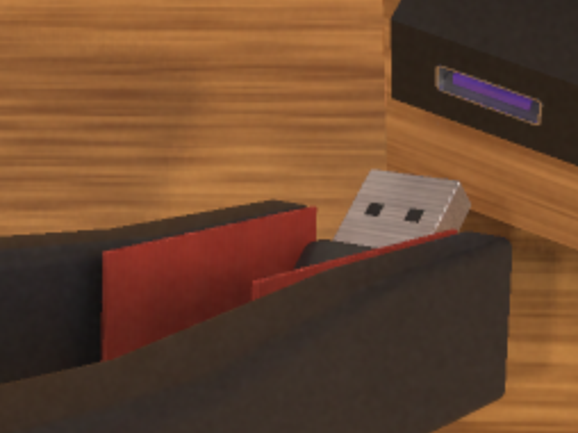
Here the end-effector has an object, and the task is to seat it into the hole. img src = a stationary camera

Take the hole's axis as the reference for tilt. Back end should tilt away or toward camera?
away
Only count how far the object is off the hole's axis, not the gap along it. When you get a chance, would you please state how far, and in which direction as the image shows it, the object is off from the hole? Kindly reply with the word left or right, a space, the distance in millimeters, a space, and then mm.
left 2.3 mm
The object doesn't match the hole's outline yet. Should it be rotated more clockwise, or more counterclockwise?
It should be rotated more clockwise.
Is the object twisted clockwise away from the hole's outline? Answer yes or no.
No
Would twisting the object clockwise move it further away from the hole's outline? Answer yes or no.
No
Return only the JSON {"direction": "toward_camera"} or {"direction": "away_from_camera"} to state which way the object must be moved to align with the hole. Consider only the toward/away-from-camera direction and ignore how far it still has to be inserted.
{"direction": "toward_camera"}
